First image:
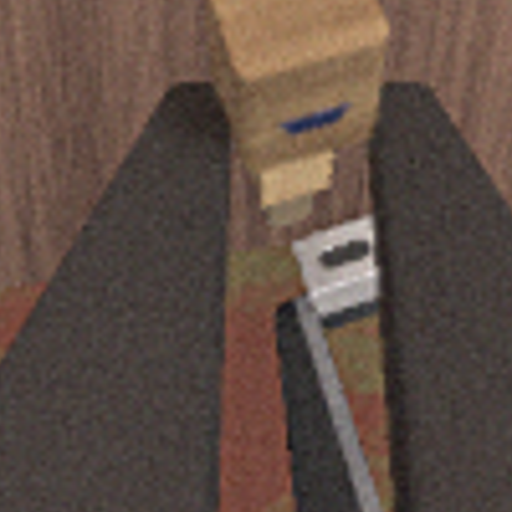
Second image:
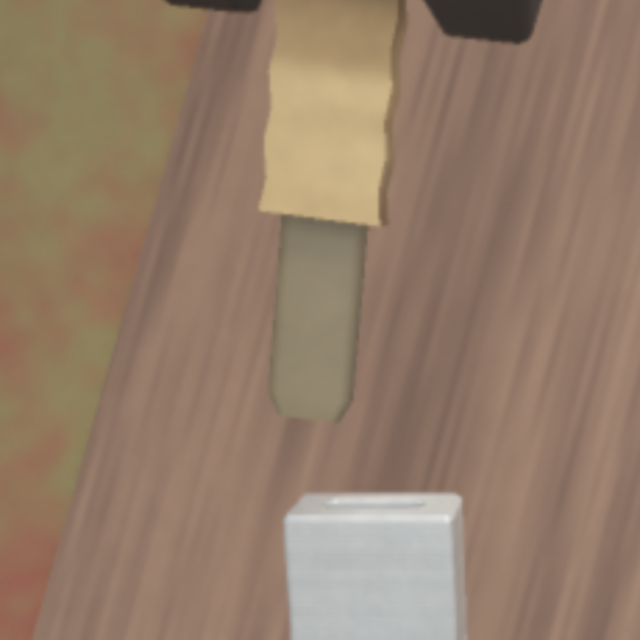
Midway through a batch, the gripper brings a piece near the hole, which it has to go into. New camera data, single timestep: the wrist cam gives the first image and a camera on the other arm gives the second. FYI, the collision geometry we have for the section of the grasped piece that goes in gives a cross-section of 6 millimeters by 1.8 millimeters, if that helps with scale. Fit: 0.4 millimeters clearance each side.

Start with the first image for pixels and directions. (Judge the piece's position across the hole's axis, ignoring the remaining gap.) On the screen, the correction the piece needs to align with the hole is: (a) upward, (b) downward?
(b) downward
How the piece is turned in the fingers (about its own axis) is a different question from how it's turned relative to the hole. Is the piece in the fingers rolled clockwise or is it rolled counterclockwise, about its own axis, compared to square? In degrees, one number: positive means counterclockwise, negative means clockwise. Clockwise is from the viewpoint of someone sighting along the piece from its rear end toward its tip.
+18
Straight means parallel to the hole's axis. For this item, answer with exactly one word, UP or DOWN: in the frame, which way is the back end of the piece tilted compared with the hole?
UP
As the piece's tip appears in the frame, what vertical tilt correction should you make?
Tip tilted up
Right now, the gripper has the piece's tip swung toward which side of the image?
Left
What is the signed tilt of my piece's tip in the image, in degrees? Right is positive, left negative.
-5°
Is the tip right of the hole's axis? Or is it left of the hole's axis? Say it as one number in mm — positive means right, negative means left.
-6
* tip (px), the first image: x=288, y=218
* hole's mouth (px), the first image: x=344, y=253
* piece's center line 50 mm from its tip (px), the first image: x=292, y=26
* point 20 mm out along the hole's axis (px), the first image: x=334, y=215
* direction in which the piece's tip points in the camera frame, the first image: [0.00, 0.46, 0.89]
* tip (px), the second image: x=308, y=418
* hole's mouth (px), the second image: x=374, y=503
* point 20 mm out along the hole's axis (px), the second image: x=359, y=207
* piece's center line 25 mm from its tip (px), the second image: x=339, y=50
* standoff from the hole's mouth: 5 mm
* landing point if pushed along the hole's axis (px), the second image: x=312, y=487
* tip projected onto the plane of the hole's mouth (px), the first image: x=292, y=228
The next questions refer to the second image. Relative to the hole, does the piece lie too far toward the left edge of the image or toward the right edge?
It lies too far toward the left edge.
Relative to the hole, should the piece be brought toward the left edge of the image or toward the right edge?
It should be brought toward the right edge.
